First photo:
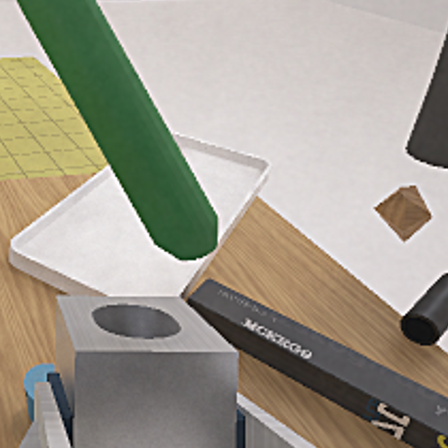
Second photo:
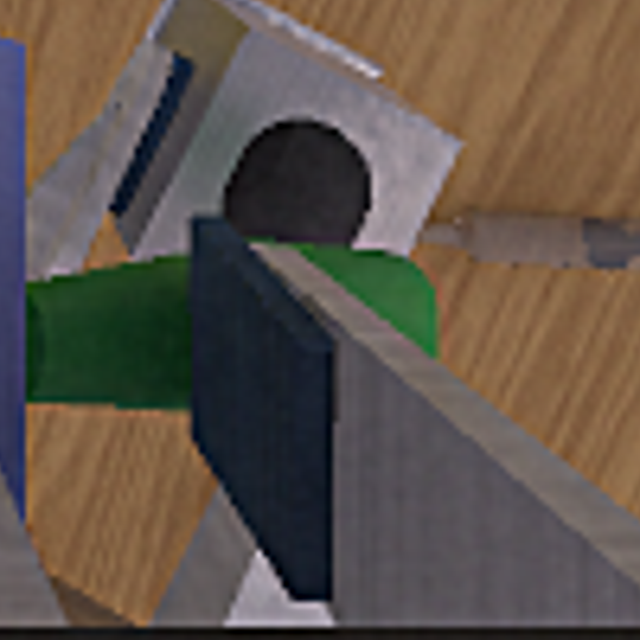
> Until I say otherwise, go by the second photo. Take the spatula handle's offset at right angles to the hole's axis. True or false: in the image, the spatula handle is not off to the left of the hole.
True
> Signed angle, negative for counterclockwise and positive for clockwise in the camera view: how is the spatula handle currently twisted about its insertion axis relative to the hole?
-29°
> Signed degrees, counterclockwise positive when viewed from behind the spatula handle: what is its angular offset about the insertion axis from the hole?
+29
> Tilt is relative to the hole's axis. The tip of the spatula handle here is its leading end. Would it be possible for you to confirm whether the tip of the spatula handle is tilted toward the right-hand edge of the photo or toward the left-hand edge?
It is tilted toward the right-hand edge.
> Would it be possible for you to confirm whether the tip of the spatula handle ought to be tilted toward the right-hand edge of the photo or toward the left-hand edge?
It ought to be tilted toward the left-hand edge.
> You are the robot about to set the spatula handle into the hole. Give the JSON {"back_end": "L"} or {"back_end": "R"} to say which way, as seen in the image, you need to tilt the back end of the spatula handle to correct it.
{"back_end": "R"}
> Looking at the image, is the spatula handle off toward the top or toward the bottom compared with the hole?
It's off toward the bottom of the image.
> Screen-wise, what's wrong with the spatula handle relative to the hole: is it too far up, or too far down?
It's too far down on the screen.
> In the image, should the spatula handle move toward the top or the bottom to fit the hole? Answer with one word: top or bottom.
top
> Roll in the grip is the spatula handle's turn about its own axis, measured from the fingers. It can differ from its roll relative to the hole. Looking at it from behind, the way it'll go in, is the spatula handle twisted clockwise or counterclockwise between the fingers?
clockwise
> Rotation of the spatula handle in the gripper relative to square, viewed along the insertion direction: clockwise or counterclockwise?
Clockwise
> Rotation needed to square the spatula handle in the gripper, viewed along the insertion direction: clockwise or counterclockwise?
Counterclockwise
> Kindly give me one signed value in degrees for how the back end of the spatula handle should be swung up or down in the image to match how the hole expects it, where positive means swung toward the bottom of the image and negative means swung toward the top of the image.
+15°
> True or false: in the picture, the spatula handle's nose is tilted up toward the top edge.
False
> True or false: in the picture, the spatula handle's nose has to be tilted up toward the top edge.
True
